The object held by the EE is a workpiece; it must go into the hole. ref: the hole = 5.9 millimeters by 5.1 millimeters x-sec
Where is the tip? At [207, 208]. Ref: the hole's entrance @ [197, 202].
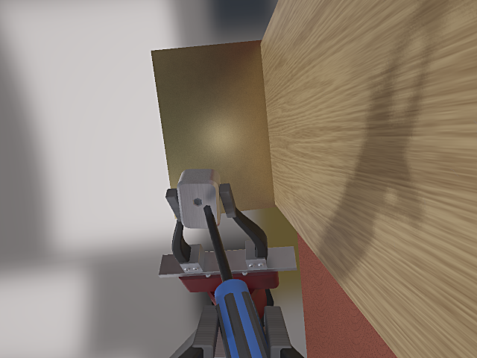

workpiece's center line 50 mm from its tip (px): [223, 265]
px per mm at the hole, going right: 1.6
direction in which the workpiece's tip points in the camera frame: [-0.25, -0.48, 0.84]
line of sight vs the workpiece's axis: 35 degrees
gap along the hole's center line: 5.3 mm
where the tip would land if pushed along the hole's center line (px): [208, 203]

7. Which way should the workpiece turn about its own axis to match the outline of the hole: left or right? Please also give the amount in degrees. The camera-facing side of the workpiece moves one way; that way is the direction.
Unclear from this view: probably between 6 degrees right and 41 degrees right. I'd look again from closer, or from another side.

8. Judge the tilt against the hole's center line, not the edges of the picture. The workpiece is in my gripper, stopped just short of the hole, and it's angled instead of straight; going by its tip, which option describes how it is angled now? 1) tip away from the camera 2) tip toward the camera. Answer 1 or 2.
1

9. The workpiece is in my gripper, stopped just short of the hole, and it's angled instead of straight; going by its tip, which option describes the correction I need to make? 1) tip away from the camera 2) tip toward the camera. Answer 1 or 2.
2

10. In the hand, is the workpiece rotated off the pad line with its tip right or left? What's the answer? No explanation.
left

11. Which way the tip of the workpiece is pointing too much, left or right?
It points too much to the left.

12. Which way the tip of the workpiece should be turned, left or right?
It should be turned to the right.
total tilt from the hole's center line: 15 degrees
